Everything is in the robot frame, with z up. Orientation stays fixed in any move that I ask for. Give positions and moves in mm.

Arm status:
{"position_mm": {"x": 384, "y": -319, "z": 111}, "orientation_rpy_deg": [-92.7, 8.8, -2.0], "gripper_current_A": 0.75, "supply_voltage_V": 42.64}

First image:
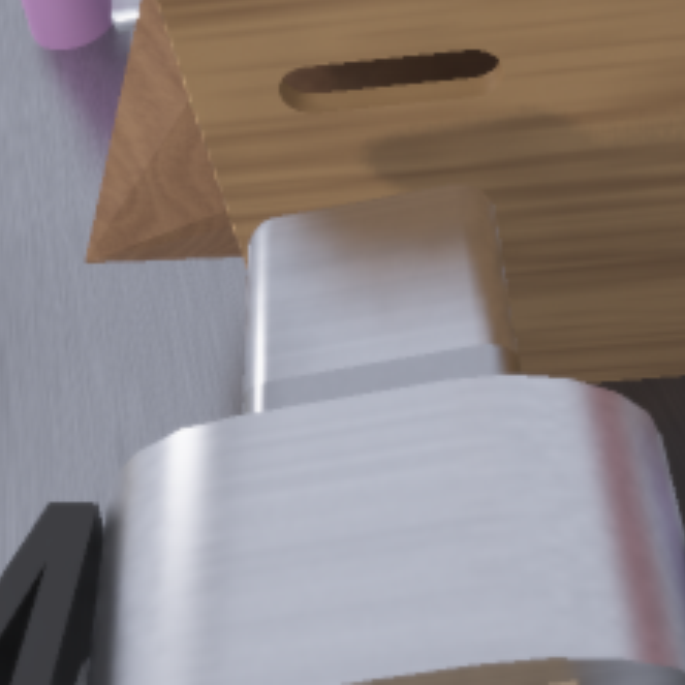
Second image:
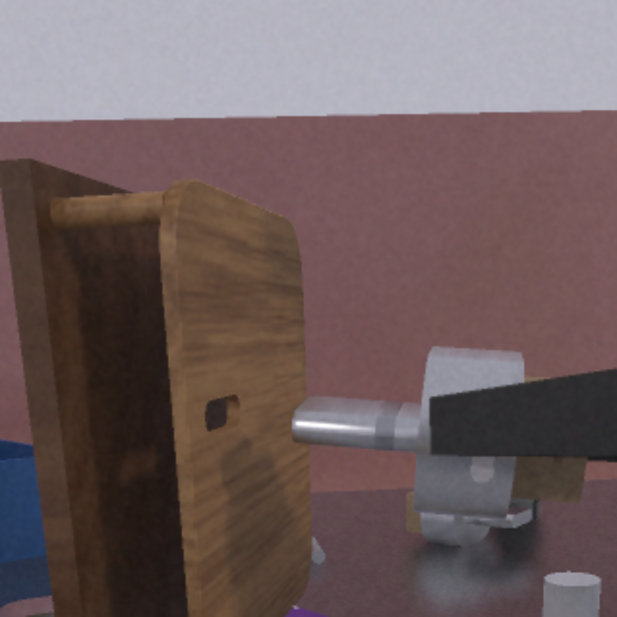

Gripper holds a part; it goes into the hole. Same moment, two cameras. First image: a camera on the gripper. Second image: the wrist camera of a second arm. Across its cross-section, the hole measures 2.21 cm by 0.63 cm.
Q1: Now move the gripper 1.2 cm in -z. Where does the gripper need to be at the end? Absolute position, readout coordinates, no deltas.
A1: {"x": 384, "y": -319, "z": 99}
